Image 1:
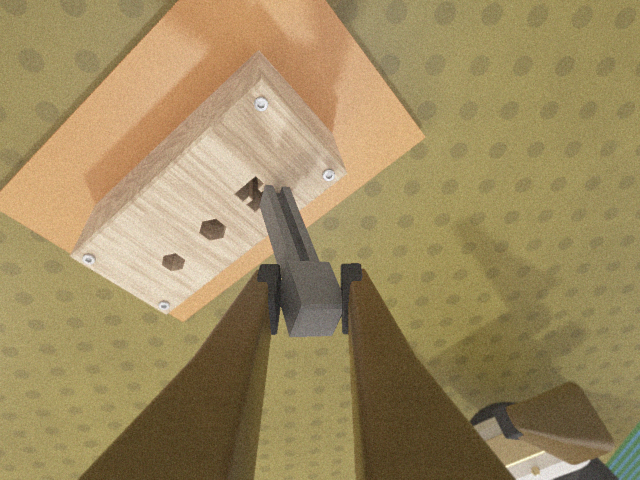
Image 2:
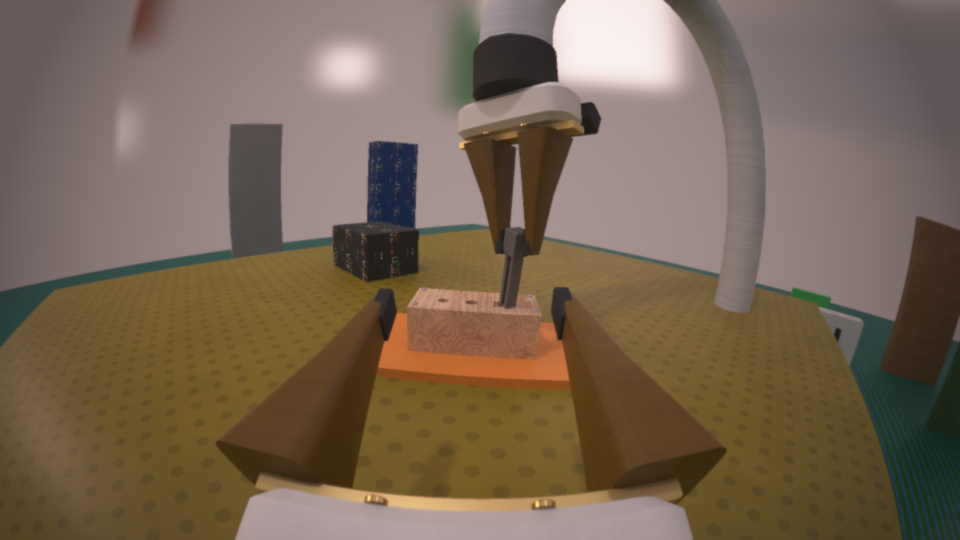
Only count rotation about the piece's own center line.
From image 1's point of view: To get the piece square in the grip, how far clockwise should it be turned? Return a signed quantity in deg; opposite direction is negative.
-19
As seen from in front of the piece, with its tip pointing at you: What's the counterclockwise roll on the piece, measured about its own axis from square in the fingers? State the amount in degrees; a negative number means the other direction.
19
